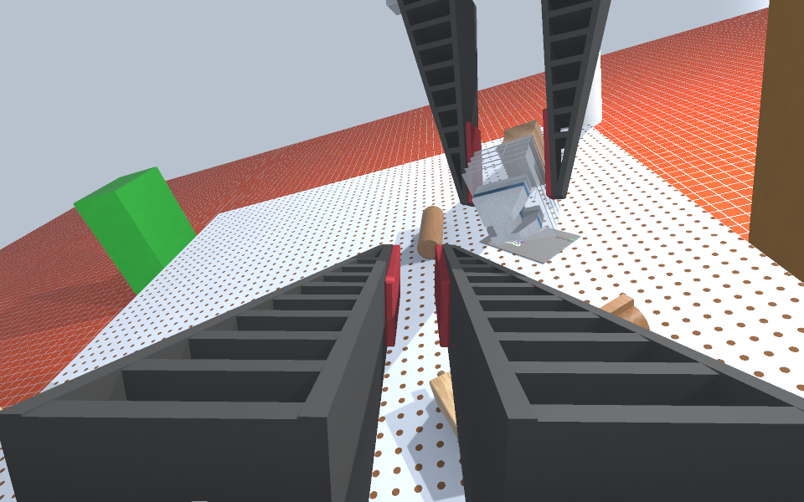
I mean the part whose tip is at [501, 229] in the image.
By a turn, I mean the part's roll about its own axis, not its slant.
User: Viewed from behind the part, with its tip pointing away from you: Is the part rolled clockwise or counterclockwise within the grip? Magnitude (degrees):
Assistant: 11° clockwise

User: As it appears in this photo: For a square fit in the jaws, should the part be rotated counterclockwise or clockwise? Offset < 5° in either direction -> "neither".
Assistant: Clockwise

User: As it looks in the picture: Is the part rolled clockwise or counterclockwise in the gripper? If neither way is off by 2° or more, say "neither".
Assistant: Counterclockwise

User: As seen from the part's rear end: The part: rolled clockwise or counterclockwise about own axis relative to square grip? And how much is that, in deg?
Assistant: 11° clockwise
